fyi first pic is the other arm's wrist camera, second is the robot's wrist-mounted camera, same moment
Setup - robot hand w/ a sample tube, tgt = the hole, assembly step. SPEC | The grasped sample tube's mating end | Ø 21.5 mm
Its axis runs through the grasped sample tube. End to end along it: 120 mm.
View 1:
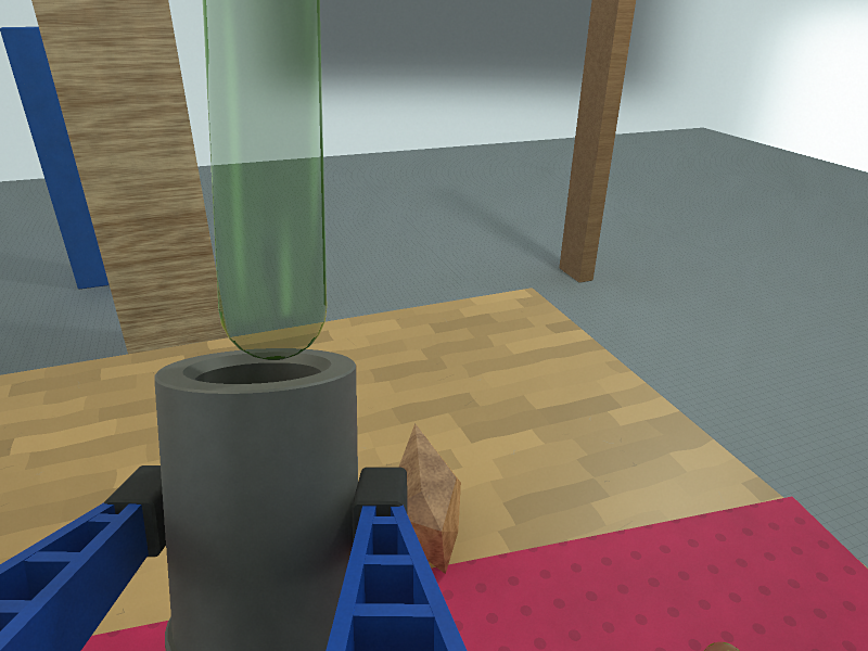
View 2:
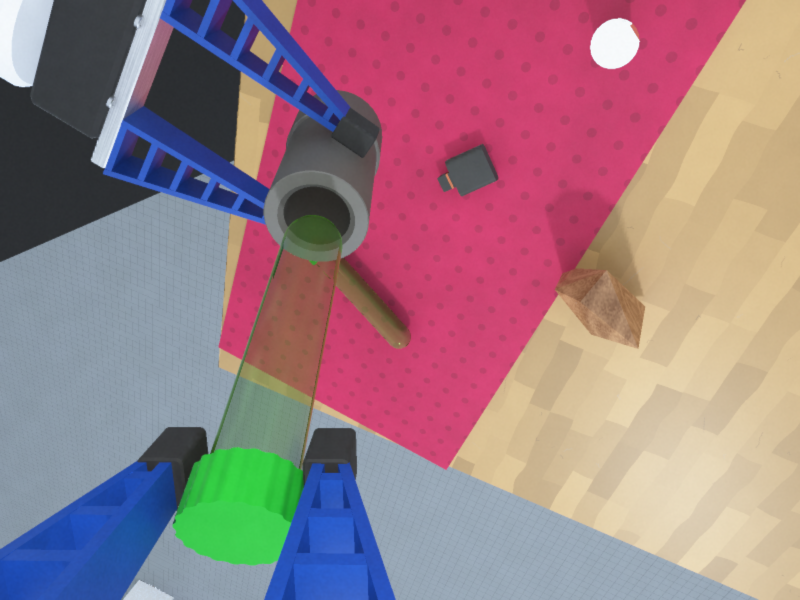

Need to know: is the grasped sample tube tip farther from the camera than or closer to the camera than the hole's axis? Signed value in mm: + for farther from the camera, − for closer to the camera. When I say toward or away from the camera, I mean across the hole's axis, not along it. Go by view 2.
3.3
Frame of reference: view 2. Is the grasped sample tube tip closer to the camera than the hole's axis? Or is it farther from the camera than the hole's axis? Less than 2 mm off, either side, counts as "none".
Farther
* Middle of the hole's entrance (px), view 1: (259, 366)
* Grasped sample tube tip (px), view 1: (275, 358)
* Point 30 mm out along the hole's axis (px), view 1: (252, 217)
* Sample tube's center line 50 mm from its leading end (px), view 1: (266, 107)
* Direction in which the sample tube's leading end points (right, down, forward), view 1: [0.00, 0.99, 0.16]
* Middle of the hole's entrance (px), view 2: (316, 219)
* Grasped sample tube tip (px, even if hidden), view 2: (316, 229)
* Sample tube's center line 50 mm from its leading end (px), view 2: (294, 316)
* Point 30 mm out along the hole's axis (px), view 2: (304, 266)
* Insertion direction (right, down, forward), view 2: [0.02, -0.63, 0.77]
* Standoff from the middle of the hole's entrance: 1.3 mm
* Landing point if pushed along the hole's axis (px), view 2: (317, 227)
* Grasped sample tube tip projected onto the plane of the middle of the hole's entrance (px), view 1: (275, 364)
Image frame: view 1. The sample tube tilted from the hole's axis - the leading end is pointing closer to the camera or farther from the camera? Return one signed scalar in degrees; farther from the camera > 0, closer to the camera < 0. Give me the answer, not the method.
0
